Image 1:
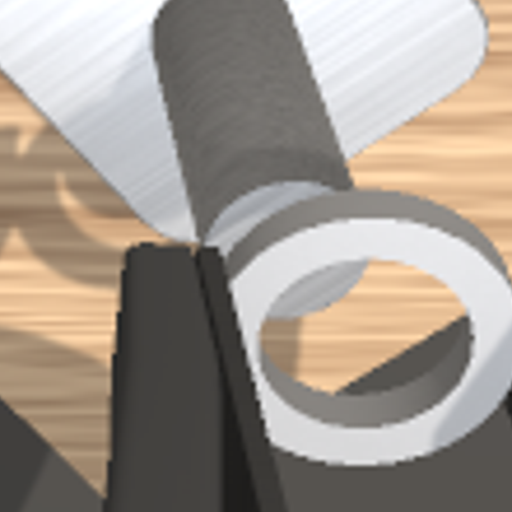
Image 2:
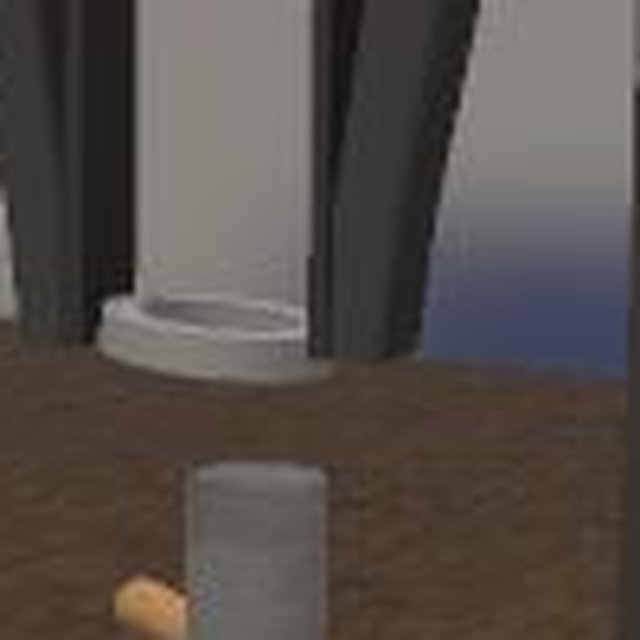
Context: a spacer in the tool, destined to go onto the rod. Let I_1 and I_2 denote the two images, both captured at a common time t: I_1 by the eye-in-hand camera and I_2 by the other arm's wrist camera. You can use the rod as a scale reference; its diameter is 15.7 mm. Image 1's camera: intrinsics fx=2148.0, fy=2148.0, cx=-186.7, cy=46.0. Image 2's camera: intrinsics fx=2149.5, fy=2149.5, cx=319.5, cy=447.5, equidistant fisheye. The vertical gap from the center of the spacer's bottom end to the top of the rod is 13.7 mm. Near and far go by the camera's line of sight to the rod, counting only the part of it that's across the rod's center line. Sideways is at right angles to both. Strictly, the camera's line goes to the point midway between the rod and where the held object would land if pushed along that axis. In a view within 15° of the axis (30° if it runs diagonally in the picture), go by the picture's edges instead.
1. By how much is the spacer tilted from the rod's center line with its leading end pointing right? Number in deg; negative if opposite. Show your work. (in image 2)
Leading end at [218, 357]
10 mm back along its center line: [226, 267]
If it were straight, that would be at [218, 266]
The difference has a component of 8.1 px right
At about 9.21 px/mm, that's 8.1 / 9.21 = 0.9 mm
Its rear end leans asin(0.9 / 10) = 5° that way, so its leading end points left
Final answer: -5
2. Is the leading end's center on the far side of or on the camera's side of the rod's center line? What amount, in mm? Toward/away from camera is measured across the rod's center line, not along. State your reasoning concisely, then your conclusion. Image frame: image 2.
Image 2: leading end at [218, 357], rod at [256, 476]
Image 1: leading end at [358, 313], rod at [287, 251]
Let g be the gap along the axis, d the offset away from image 2's camera, and s the offset to the right in image 2
s ≈ -4.3 mm
In image 2 it looks 13.0 mm out along the axis: 0.98 g + 0.2 d = 13.0
In image 1 it looks 6.7 mm out along the axis: 0.6 g + 0.8 d + 0.01 s = 6.7
Solving: g = 13.6 mm, d = -1.8 mm
Final answer: 1.8 mm to the camera's side
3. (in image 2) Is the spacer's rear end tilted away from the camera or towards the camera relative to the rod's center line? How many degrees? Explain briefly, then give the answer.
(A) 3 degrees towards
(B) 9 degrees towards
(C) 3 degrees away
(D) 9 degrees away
If it were straight, the spacer would be seen about 82° from end-on
It's seen about 79° from end-on
Its rear end leans 82 - 79 = 3° towards the camera, so its leading end points away from the camera
Final answer: A
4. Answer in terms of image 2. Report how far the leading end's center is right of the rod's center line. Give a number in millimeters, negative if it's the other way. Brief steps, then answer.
Leading end at [218, 357], rod at [256, 476]
Gap along the axis ≈ 13.7 mm
Pushed straight on, it lands at [217, 479]
Its miss has a component of 39.1 px left
Scale that way ≈ 9.02 px/mm
Offset = 39.1 / 9.02 = 4.3 mm
Final answer: -4.3
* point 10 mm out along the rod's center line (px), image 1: [307, 317]
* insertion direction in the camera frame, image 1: [0.01, -0.50, 0.86]
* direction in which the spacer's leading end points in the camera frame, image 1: [0.11, -0.49, 0.86]
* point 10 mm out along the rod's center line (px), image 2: [257, 388]
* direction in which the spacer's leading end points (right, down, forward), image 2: [-0.10, 0.97, 0.22]
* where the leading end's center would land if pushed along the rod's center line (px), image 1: [328, 222]
